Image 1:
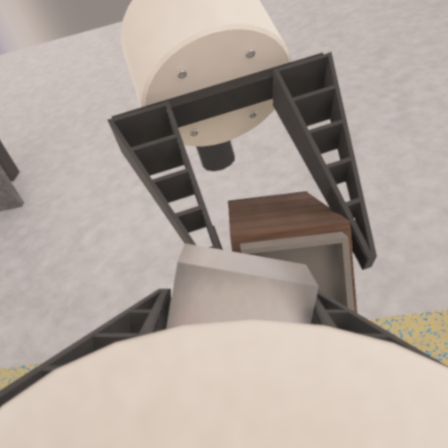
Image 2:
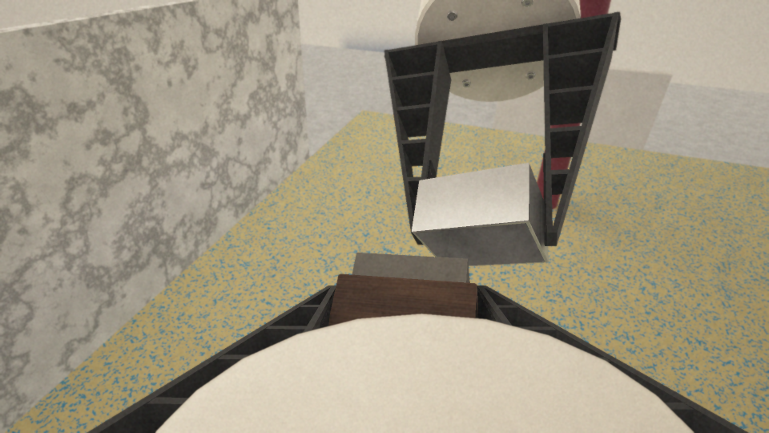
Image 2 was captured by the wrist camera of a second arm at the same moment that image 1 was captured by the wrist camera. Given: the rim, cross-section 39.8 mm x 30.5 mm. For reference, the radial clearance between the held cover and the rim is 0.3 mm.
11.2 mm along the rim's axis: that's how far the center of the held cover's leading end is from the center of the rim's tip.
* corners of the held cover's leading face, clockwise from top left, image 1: (184, 243), (305, 264), (287, 353), (169, 332)
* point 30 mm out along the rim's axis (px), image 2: (424, 204)
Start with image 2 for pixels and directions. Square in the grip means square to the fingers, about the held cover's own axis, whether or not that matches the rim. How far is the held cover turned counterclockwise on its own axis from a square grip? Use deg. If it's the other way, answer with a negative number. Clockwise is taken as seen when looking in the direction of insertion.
-10
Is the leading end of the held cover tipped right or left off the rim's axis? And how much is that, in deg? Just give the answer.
left, 1°
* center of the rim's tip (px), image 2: (416, 271)
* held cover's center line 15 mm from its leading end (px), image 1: (237, 315)
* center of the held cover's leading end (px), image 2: (480, 247)
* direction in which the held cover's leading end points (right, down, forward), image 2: [-0.16, 0.87, -0.47]
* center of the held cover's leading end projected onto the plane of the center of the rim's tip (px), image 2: (479, 275)
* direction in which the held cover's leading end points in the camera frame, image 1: [0.03, -0.16, 0.99]
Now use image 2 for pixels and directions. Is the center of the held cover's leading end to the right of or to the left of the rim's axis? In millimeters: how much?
right, 23.3 mm
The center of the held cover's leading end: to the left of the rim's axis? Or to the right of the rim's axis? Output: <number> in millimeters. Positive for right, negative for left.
23.3
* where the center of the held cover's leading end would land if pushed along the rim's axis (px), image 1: (235, 288)
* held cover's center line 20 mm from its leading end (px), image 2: (483, 202)
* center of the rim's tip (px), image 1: (298, 283)
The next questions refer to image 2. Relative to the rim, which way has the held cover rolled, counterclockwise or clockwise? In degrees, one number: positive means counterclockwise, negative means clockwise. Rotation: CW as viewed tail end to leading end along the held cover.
-17
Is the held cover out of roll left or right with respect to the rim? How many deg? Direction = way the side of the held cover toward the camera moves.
left, 17°
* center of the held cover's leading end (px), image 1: (236, 299)
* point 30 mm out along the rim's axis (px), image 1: (313, 313)
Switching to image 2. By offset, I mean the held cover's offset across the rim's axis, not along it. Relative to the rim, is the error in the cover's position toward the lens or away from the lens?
Toward the lens
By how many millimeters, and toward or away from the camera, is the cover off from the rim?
3.2 mm toward the camera.
